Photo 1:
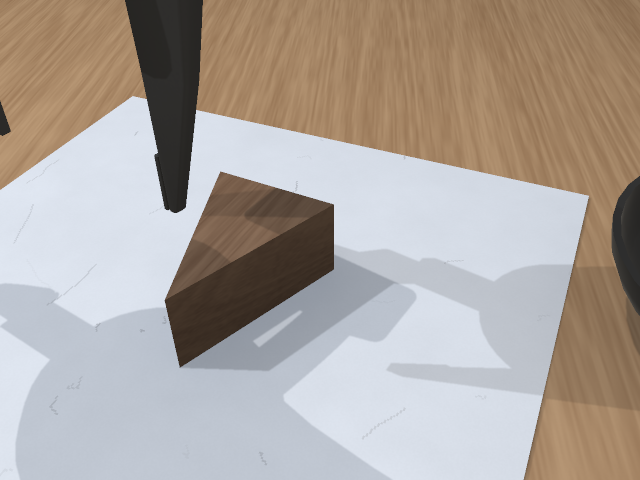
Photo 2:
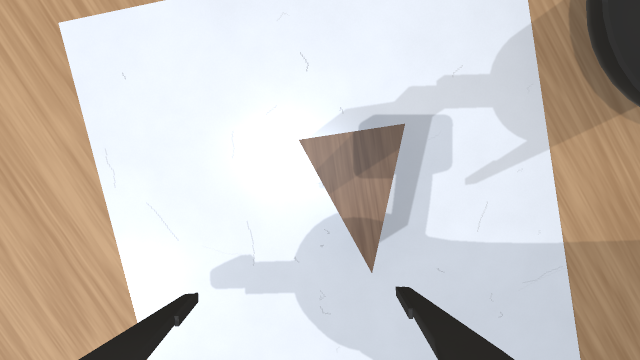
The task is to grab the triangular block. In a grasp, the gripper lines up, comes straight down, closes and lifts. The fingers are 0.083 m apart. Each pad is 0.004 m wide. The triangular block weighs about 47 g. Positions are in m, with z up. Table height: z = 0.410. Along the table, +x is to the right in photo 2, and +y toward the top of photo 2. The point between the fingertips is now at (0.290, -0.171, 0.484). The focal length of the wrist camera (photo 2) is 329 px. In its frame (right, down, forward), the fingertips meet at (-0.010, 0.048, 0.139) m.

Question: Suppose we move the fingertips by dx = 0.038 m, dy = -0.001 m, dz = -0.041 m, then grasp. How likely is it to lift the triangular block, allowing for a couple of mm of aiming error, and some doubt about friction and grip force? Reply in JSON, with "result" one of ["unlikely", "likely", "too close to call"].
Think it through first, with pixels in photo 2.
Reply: Open fingertips: (294, 265) and (446, 261)
Their height above the table: 0.034 m
Way in: clear.
The fingers overlap it by 0.003 m from their tips.
Width at the pads: 0.004 m
Once gripped, the pads press on it about 20° from head-on.
Weight: about 47 g
Center of mass: (354, 177), 0.046 m horizontally from the middle of where it's gripped
The pads can hold that.
Answer: {"result": "likely"}

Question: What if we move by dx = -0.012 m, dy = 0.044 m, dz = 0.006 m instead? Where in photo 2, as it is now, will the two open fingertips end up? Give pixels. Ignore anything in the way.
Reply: (160, 195) and (371, 189)

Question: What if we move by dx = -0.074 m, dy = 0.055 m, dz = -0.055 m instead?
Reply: (100, 161) and (245, 157)

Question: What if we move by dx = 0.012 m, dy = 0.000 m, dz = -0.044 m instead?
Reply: (248, 262) and (398, 257)

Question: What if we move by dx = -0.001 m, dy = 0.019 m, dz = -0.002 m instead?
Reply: (197, 250) and (393, 244)

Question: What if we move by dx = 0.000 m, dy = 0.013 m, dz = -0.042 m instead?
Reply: (225, 240) and (377, 235)

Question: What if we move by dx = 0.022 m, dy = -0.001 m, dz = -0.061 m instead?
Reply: (270, 253) and (407, 249)

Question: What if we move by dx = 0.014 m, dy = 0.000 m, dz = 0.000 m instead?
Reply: (233, 296) and (429, 290)

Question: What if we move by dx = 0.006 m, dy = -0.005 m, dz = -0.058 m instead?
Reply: (242, 263) and (381, 259)
